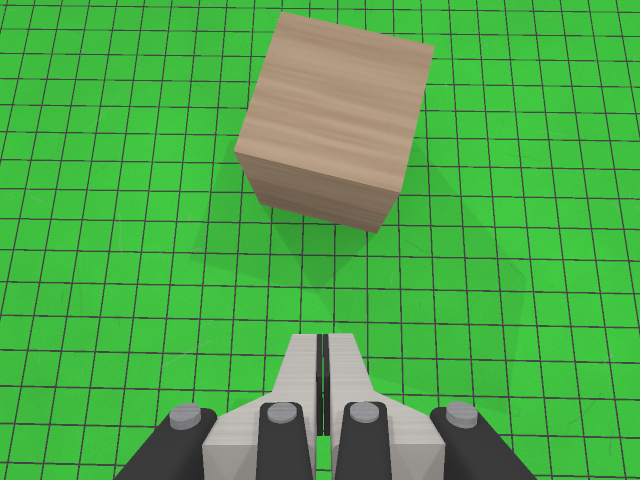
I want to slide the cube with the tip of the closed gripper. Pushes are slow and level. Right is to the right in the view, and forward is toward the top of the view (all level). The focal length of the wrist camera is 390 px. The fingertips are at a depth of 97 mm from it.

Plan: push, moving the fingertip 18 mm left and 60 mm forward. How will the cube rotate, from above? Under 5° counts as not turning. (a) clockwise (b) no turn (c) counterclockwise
a
